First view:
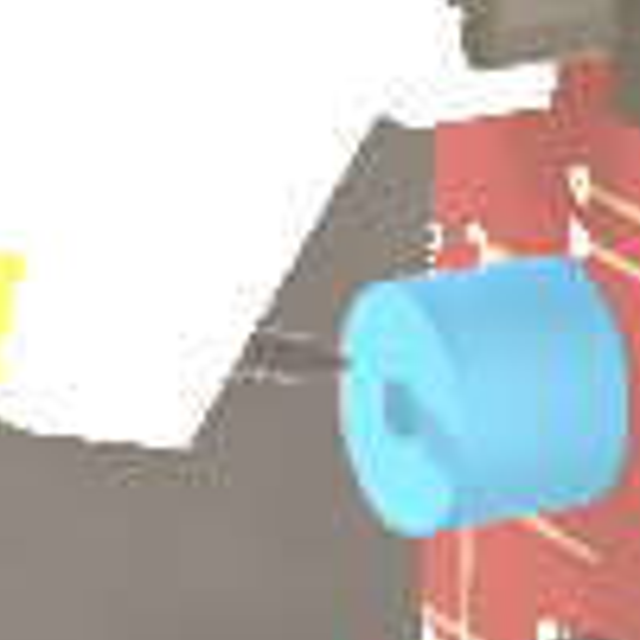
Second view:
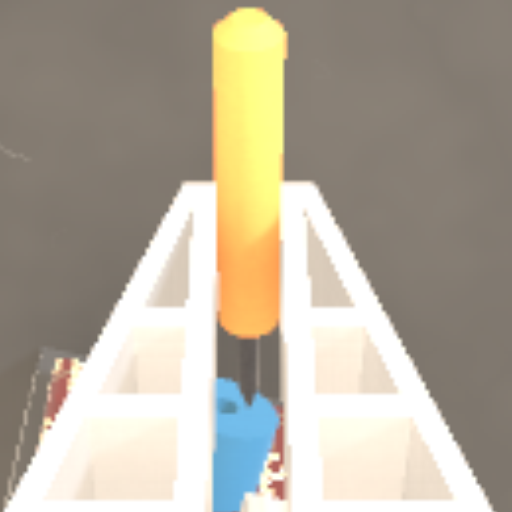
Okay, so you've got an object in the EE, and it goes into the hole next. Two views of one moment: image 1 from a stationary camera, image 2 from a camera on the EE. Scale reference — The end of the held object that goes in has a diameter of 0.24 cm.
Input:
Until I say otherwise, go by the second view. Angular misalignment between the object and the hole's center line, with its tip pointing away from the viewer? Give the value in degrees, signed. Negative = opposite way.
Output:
+23
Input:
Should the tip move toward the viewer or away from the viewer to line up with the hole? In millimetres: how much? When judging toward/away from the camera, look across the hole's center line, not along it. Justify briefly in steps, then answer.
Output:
The second view: tip at [248, 407], hole at [223, 405]
The first view: tip at [350, 364], hole at [398, 409]
Let g be the gap along the axis, d the offset away from the second view's camera, and s the offset to the right in the second view
s ≈ 2.8 mm
In the second view it looks 0.7 mm out along the axis: 0.89 g + 0.46 d - 0.01 s = 0.7
In the first view it looks -2.8 mm across the axis (down is positive): 0.83 d - 0.55 s = -2.8
Solving: g = 1.6 mm, d = -1.5 mm
So: away, 1.5 mm
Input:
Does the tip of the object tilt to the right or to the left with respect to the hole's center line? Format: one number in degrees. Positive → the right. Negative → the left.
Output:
+12
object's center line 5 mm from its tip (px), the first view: [286, 356]
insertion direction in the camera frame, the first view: [0.92, -0.21, 0.32]
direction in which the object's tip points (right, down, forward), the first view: [0.74, -0.02, 0.68]
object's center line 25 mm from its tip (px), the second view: [248, 237]
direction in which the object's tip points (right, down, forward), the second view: [0.00, 0.81, 0.59]
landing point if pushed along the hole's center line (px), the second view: [244, 419]
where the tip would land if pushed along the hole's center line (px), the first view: [377, 359]
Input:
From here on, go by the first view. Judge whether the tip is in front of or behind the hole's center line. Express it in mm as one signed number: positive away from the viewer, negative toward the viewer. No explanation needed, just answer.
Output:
+1.5
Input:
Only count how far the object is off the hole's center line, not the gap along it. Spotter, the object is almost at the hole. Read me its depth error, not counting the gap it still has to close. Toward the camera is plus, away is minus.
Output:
-1.5 mm
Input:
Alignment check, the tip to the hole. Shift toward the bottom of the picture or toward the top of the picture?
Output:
down
